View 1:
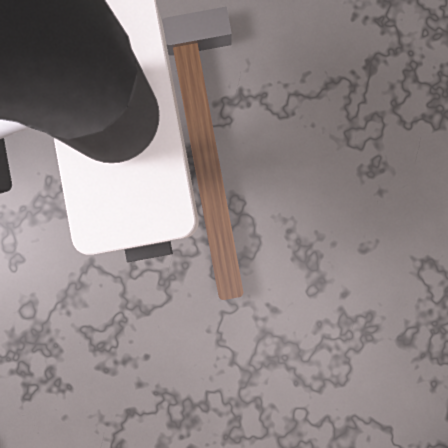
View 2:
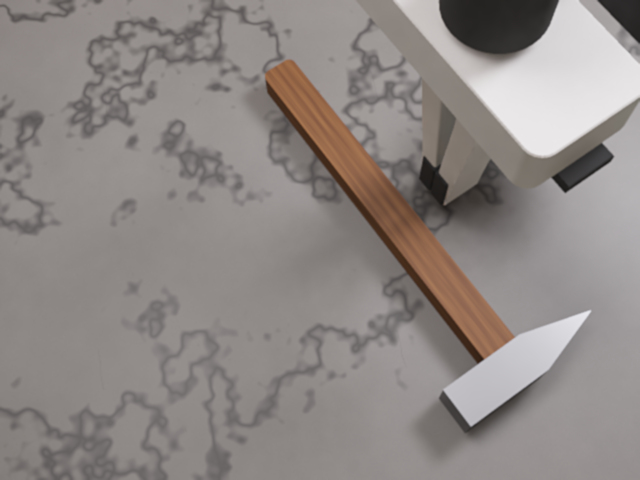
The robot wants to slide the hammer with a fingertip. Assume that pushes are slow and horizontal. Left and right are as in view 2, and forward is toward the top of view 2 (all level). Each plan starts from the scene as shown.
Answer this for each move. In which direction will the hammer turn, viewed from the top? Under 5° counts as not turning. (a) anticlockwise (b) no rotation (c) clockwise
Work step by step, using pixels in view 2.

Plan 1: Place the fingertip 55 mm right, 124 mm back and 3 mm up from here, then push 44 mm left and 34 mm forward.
Center of mass: (489, 348)
Path: (577, 410) to (481, 340)
Looking along the push, its line passes 1 mm left of the center of mass.
That leaves almost no lever to turn it.
Answer: b

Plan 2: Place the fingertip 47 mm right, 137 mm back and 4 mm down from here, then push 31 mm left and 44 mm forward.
Center of mass: (489, 348)
Path: (559, 439) to (490, 351)
Looking along the push, its line passes 1 mm left of the center of mass.
That leaves almost no lever to turn it.
Answer: b

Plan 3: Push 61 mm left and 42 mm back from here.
Center of mass: (489, 348)
Path: (448, 179) to (335, 254)
Looking along the push, its line passes 85 mm right of the center of mass.
Pushing on the right turns it counterclockwise.
Answer: a

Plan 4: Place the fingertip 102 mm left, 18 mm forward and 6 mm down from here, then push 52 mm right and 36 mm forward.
Center of mass: (489, 348)
Path: (260, 155) to (354, 96)
Looking along the push, its line passes 157 mm left of the center of mass.
Pushing on the left turns it clockwise.
Answer: c

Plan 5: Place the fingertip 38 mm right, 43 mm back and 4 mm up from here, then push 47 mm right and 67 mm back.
Center of mass: (489, 348)
Path: (528, 252) to (636, 381)
Looking along the push, its line passes 46 mm left of the center of mass.
Pushing on the left turns it clockwise.
Answer: c
